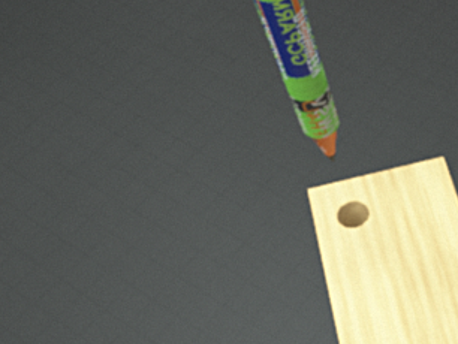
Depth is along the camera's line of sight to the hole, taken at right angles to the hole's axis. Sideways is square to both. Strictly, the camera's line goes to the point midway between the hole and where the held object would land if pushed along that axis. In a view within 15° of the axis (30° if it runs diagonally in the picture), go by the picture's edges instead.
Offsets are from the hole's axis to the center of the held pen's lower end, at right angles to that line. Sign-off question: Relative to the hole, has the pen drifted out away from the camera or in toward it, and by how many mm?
Out away from the camera, 2.0 mm

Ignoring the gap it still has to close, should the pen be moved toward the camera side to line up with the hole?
Yes

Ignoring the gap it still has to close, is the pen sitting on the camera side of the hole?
No
